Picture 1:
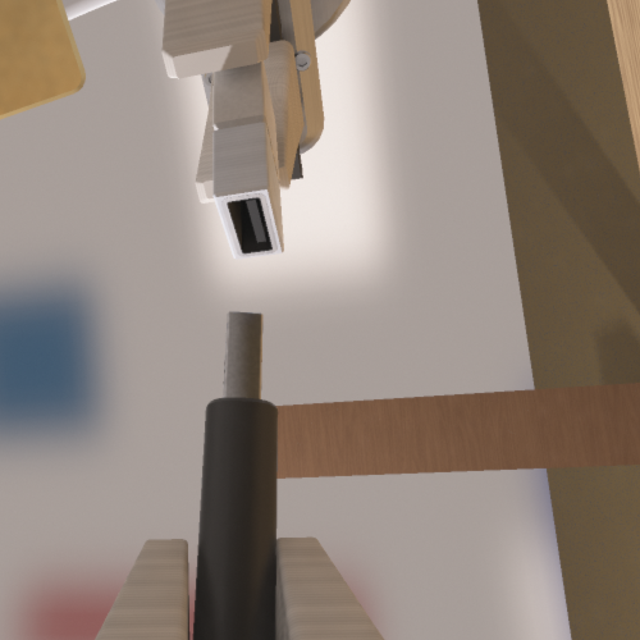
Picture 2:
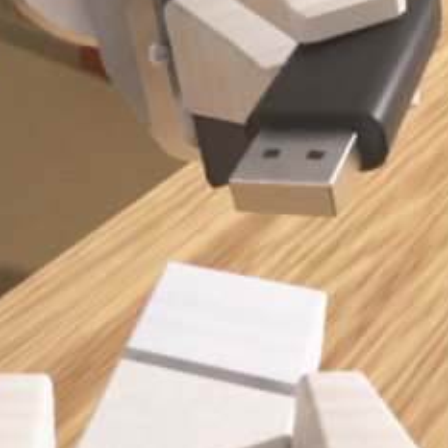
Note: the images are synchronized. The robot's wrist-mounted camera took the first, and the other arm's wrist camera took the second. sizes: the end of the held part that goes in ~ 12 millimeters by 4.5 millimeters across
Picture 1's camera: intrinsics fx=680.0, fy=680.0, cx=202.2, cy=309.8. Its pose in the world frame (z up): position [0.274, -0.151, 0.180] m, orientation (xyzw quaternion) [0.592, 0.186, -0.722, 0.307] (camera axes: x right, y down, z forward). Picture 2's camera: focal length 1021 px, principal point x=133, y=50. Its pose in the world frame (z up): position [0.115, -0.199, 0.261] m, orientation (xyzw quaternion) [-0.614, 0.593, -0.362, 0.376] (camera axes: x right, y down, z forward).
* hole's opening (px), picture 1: x=250, y=226
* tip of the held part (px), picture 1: x=243, y=330
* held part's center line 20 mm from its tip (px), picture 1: x=237, y=481
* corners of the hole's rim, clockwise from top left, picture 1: x=226, y=201, x=259, y=196, x=273, y=249, x=242, y=254
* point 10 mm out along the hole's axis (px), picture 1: x=252, y=282
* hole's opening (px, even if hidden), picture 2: x=242, y=307
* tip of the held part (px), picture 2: x=281, y=199
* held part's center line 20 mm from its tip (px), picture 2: x=331, y=109
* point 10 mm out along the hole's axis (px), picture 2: x=264, y=248
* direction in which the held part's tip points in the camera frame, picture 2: [-0.43, 0.45, -0.78]
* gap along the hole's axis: 17.4 mm
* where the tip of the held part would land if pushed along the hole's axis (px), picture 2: x=246, y=294
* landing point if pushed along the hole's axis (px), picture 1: x=240, y=229
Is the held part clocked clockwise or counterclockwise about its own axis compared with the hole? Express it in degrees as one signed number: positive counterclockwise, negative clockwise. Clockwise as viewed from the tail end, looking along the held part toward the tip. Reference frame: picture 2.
-13
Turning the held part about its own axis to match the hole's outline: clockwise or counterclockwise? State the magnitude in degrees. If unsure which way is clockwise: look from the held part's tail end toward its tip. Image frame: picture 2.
13° counterclockwise
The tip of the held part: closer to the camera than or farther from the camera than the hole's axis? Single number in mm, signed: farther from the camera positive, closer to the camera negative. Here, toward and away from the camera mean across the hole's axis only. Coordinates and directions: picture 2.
-1.6
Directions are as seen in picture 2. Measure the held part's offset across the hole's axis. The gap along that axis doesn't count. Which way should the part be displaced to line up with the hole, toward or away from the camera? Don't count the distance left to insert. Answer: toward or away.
away
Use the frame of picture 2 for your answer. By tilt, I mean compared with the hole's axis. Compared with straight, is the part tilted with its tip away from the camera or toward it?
It's tilted with its tip away from the camera.
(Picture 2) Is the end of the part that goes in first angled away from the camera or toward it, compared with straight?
away
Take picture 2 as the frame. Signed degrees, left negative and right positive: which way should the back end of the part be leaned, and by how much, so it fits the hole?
-6°
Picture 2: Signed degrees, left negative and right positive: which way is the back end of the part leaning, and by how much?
+6°
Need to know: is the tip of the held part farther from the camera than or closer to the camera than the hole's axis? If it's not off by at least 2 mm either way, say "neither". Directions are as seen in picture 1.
neither
